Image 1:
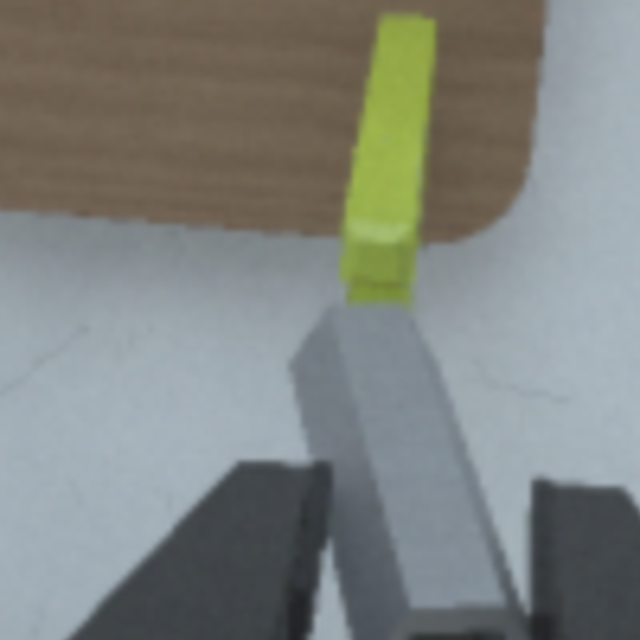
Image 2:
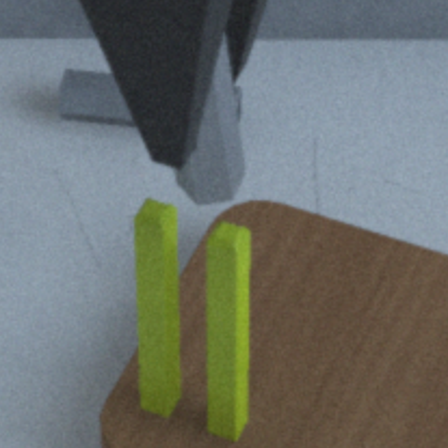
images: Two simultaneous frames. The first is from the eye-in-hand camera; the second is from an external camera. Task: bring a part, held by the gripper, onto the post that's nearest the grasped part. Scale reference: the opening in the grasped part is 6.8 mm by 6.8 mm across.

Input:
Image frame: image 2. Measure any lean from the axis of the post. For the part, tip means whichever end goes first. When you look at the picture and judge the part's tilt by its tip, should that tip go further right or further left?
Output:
The tip should go further left.

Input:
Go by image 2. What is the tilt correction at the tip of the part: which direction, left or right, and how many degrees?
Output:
Left, 5°

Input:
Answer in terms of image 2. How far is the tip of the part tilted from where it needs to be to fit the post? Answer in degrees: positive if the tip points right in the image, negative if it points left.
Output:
+5°

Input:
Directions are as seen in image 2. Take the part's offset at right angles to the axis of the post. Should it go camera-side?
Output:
Yes.

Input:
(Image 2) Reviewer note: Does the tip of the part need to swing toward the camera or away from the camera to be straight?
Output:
The tip needs to swing 11° toward the camera.

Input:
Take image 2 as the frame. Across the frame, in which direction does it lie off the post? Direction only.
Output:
left

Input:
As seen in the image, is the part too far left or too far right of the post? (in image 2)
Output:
Too far left

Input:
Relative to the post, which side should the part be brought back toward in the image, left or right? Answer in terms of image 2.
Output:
Right
